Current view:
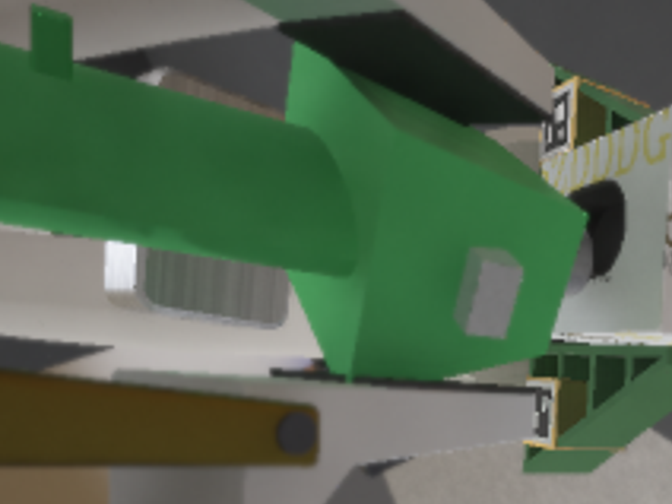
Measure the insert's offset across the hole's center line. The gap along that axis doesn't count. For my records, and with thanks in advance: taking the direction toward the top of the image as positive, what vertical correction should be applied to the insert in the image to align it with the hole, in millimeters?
+4.1 mm
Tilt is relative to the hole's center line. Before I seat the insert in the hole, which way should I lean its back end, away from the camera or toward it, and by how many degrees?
Away from the camera, by 2 degrees.
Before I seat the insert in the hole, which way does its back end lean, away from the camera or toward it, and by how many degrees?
Toward the camera, by 2 degrees.
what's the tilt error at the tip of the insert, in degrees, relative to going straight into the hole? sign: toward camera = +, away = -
-2°
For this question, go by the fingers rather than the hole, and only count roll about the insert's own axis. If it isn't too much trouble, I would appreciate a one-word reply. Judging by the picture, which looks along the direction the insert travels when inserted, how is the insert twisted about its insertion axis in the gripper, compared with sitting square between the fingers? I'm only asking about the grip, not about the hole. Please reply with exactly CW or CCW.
CW
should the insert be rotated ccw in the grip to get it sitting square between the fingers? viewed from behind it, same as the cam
yes
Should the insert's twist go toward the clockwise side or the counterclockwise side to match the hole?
counterclockwise
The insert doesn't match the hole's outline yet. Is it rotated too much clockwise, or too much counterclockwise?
It's rotated too much clockwise.
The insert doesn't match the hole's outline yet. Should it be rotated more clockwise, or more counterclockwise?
It should be rotated more counterclockwise.
